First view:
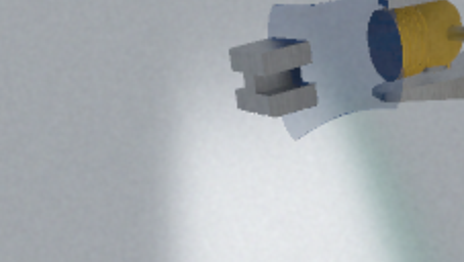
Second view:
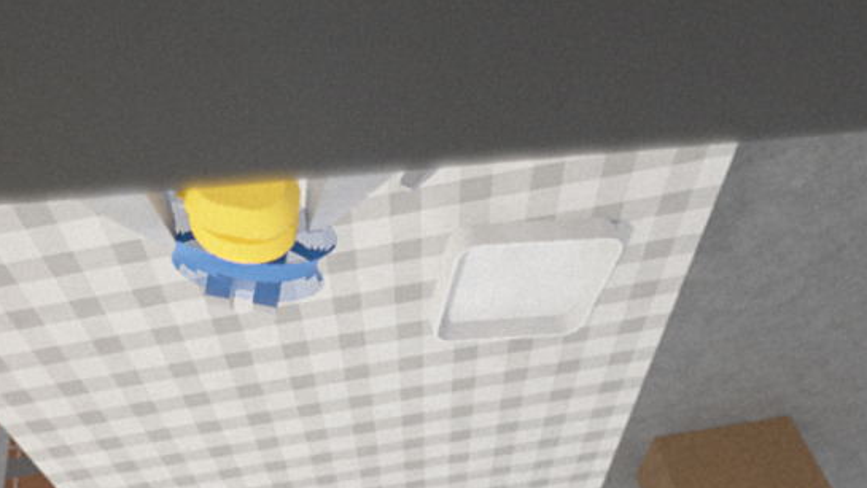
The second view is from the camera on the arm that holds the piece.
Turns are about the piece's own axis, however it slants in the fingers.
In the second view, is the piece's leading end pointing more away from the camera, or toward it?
Away

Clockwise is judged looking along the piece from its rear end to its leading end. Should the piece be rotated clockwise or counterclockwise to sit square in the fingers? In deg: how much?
16 deg counterclockwise
